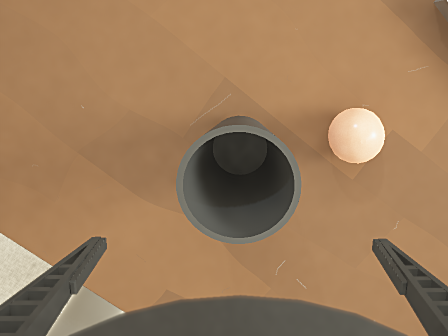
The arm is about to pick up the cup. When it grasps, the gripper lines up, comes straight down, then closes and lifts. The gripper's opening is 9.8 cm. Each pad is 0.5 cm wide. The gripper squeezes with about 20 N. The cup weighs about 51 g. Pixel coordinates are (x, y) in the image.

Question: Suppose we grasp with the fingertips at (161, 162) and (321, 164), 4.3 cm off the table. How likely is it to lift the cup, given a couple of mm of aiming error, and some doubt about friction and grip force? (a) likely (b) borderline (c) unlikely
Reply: a
